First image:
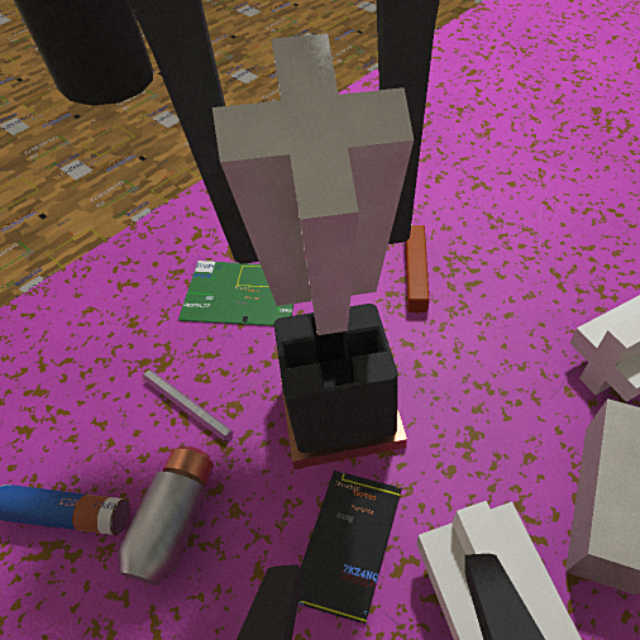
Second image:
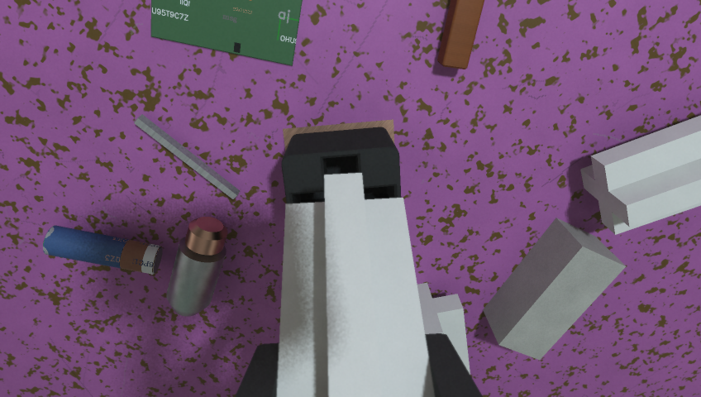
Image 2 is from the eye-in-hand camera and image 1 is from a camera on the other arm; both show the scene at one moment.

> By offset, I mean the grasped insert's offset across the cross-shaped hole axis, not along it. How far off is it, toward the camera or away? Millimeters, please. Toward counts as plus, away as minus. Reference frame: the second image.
+8 mm
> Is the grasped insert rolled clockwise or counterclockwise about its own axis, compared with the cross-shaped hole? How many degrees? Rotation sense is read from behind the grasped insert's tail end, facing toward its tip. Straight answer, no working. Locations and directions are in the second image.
2° clockwise
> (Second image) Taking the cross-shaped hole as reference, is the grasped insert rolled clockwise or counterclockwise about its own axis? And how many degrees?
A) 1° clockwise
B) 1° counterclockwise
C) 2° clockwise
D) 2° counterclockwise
C
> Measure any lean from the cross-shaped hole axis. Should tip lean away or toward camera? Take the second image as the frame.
away
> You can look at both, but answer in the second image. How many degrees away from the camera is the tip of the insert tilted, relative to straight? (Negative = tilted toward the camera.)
-32°
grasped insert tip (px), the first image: (324, 284)
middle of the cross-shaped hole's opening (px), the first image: (333, 346)
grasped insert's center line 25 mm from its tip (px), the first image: (323, 261)
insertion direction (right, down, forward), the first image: [0.02, 0.63, 0.78]
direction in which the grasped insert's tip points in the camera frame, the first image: [-0.08, 0.12, 0.99]
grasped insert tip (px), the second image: (345, 211)
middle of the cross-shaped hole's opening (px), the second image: (344, 206)
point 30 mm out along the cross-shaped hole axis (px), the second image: (346, 240)
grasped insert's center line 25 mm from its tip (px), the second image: (348, 279)
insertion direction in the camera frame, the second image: [-0.03, -0.34, 0.94]
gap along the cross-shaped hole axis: 25 mm
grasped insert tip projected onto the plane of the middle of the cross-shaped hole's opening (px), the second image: (343, 186)
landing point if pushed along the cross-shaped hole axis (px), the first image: (330, 332)
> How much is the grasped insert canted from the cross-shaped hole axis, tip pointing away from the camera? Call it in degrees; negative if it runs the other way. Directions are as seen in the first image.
32
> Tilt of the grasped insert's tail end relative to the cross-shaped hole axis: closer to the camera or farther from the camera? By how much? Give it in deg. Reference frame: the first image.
32° closer
